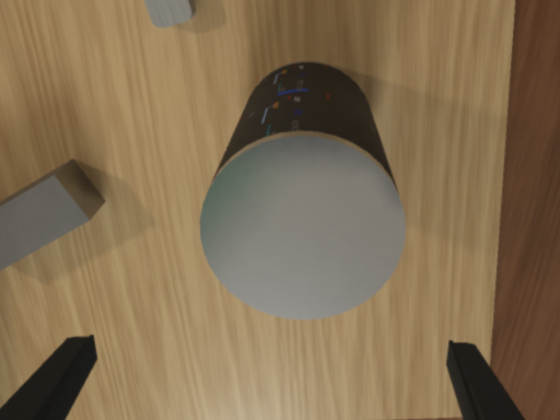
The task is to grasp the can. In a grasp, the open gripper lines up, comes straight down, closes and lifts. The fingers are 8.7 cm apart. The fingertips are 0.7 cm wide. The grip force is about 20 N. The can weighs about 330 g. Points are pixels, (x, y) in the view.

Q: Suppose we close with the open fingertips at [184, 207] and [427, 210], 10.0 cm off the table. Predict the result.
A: It's held firmly, and lifts cleanly.
